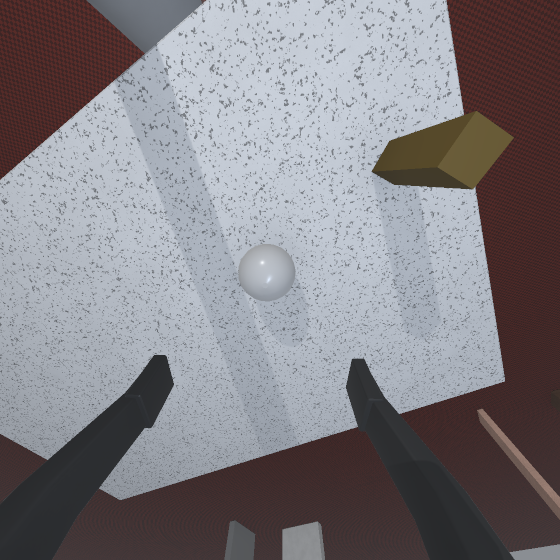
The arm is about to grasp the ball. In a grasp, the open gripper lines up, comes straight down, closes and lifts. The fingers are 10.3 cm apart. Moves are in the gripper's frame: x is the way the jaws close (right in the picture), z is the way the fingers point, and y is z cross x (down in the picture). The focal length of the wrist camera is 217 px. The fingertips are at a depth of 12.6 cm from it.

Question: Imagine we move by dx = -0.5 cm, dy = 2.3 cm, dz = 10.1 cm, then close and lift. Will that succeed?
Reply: No.

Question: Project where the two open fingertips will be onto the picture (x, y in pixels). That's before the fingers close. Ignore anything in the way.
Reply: (214, 308) and (313, 310)

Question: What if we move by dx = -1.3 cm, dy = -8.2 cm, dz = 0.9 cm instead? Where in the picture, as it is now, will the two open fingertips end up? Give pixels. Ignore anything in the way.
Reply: (116, 224) and (342, 229)

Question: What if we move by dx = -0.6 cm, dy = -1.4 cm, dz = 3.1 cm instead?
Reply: (179, 318) and (330, 321)

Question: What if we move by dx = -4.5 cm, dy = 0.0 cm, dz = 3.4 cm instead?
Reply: (130, 331) and (273, 333)

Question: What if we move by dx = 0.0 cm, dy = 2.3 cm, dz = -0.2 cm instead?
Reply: (176, 399) and (343, 402)

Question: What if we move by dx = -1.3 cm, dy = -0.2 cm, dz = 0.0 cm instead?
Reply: (147, 367) and (326, 370)

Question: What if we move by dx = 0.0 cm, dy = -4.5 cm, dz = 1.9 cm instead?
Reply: (170, 286) and (351, 290)

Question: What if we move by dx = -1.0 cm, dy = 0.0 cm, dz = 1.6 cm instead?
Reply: (166, 350) and (325, 353)
